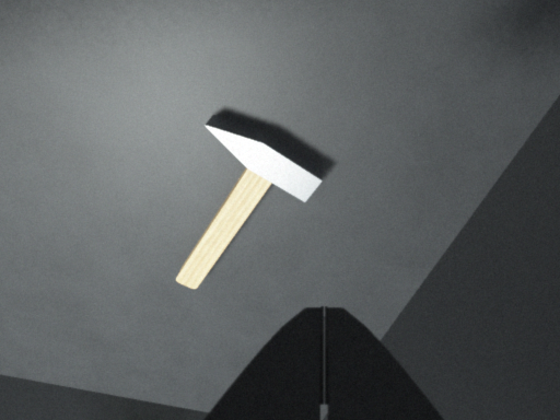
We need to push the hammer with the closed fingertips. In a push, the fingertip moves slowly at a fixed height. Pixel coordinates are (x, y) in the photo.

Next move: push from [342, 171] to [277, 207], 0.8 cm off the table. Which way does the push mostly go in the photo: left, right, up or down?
left

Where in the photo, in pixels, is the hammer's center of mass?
[268, 167]

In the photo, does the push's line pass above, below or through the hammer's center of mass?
Below it

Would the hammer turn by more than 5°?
Yes
